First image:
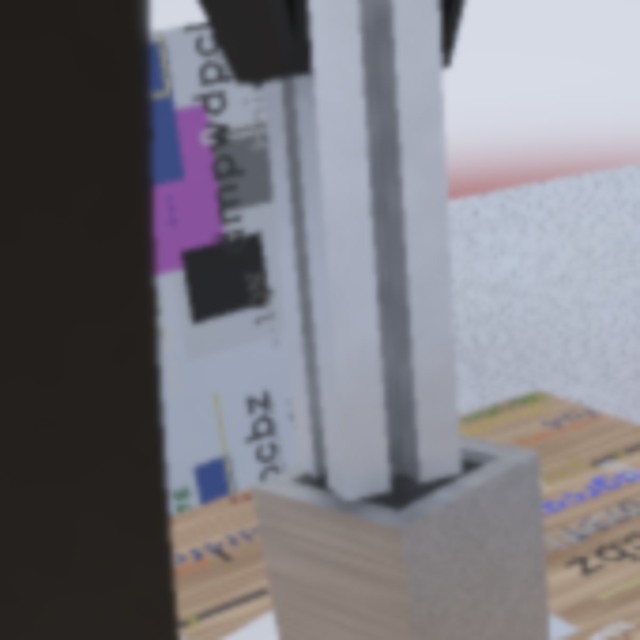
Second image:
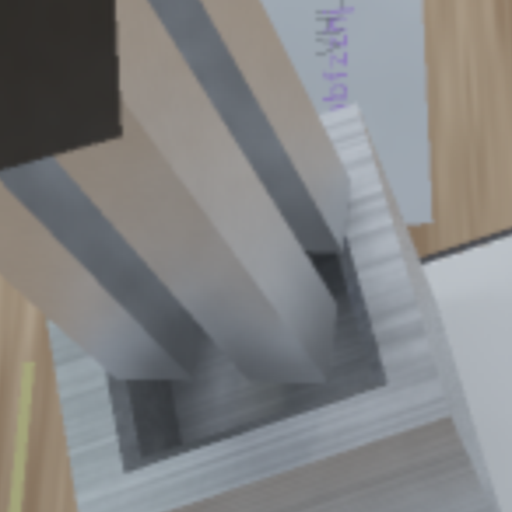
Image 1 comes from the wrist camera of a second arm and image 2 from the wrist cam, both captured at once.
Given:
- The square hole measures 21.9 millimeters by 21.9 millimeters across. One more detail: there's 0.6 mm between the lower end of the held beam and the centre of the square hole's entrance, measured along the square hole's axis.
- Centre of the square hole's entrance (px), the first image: (394, 468)
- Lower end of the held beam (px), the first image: (378, 468)
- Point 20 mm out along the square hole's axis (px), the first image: (381, 352)
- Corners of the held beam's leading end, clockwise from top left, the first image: (298, 464), (405, 439), (461, 473), (347, 501)
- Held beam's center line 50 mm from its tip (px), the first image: (356, 163)
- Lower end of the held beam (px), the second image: (235, 277)
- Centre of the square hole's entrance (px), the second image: (228, 307)
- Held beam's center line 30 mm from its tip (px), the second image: (138, 147)
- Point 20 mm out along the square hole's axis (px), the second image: (168, 219)
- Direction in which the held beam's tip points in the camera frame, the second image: [0.11, 0.49, 0.87]
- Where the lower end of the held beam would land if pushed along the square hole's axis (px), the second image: (237, 279)
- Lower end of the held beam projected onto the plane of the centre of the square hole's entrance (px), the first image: (378, 472)
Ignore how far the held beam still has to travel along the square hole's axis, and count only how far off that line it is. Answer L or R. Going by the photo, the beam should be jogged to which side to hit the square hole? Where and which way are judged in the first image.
R
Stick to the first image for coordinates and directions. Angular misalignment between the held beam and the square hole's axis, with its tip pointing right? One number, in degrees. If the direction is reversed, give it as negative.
-2.4
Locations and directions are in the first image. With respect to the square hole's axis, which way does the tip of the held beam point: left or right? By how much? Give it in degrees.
Left, 2.4°
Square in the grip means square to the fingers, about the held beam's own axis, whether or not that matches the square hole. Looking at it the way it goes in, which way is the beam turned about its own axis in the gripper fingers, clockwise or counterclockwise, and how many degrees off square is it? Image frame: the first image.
20.2° clockwise
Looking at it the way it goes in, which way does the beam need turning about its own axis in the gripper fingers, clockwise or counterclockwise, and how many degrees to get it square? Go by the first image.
20.2° counterclockwise
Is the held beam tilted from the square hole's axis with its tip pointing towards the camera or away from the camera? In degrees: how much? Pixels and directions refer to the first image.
Towards, 1.2°
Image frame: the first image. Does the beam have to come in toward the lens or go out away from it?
out
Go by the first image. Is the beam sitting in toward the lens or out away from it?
in
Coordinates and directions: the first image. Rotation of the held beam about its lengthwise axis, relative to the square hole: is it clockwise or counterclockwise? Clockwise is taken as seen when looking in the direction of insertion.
Clockwise
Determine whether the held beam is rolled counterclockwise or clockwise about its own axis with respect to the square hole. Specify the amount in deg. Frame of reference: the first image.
Clockwise, 20.5°
